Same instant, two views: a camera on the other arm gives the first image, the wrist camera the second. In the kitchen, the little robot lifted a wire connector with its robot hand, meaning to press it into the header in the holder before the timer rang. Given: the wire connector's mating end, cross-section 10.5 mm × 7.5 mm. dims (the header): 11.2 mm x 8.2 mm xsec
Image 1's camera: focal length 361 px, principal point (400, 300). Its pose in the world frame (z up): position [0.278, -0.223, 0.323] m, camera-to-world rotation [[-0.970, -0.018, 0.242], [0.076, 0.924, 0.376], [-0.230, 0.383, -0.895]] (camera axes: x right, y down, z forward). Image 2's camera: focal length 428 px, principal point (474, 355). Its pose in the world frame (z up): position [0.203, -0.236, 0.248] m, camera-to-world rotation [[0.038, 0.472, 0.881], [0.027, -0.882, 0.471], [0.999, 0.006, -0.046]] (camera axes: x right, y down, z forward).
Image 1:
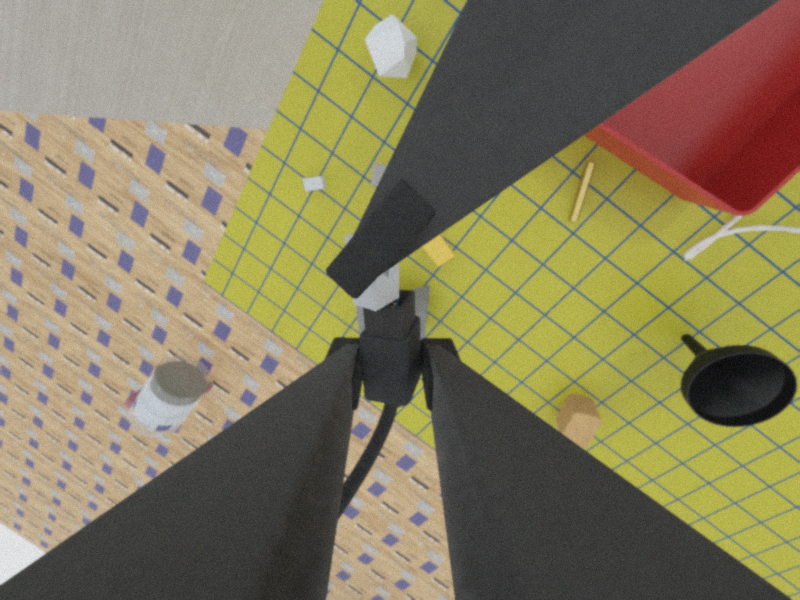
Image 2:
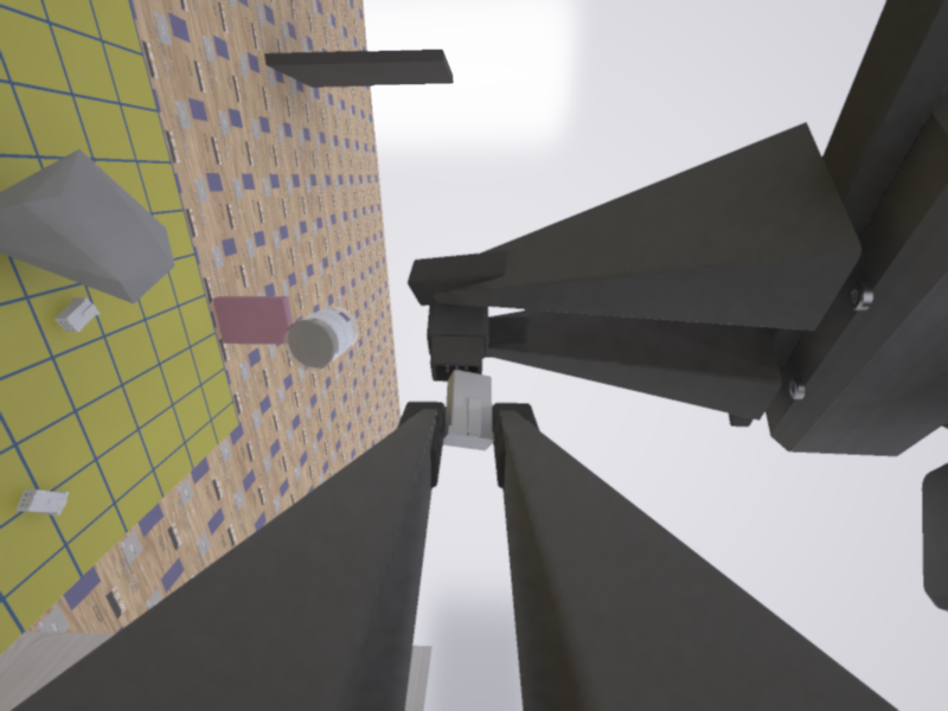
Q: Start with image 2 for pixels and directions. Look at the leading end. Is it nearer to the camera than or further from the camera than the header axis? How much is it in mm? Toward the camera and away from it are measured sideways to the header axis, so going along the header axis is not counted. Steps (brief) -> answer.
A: Image 2: leading end at (469, 379), header at (456, 373)
Image 1: leading end at (376, 301), header at (390, 297)
Let g be the gap along the axis, d the offset away from image 2's camera, and s the offset to the right in image 2
s ≈ 3.4 mm
In image 2 it looks 1.3 mm out along the axis: 0.88 g + 0.48 d - 0.01 s = 1.3
In image 1 it looks -3.4 mm across the axis (right is positive): -0.94 d - 0.34 s = -3.4
Solving: g = 0.2 mm, d = 2.4 mm
So: 2.4 mm further

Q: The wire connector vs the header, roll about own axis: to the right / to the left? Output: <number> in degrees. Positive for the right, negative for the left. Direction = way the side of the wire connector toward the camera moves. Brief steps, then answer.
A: Across its leading end, its midline runs from (450, 375) to (487, 382)
Matched to the header, that would run from (449, 378) to (488, 379)
So it's rolled about 18° to the right
So: 18

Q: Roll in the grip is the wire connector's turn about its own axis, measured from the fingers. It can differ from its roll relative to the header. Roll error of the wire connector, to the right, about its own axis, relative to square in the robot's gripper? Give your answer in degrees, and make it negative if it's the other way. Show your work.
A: Across its leading end, its midline runs from (450, 375) to (487, 382)
Square in the fingers, that would run from (449, 378) to (488, 379)
So it's rolled about 18° to the right
So: 18

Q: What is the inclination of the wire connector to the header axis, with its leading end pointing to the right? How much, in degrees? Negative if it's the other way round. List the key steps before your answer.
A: Leading end at (469, 379)
10 mm back along its center line: (468, 413)
If it were straight, that would be at (468, 413)
The difference has a component of 0.0 px to the right
At about 3.92 px/mm, that's 0.0 / 3.92 = 0.0 mm
Its tail end leans asin(0.0 / 10) = 0° that way
So: 0

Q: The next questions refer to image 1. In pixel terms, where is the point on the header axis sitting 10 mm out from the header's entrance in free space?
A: (388, 261)

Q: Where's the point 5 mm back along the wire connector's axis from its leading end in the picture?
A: (376, 283)

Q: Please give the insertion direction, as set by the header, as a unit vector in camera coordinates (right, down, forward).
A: [0.02, 0.92, 0.40]

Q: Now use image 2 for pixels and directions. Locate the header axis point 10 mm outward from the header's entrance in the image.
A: (455, 408)

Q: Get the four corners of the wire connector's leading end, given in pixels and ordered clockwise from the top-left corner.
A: (454, 368), (492, 376), (483, 388), (446, 382)

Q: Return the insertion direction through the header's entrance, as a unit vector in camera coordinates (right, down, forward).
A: [0.02, -0.85, 0.52]

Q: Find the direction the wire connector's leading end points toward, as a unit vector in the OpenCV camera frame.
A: [0.02, -0.84, 0.54]

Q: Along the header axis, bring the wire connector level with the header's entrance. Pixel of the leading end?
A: (469, 378)

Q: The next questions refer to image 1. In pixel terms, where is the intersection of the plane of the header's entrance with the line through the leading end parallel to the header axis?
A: (376, 302)

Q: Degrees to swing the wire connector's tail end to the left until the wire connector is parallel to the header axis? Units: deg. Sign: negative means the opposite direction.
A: 1

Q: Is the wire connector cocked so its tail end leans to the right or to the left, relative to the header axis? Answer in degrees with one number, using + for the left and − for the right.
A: -1

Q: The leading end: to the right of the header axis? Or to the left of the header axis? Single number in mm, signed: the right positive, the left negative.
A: -3.5

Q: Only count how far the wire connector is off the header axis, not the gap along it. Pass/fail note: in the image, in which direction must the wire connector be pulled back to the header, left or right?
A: Right
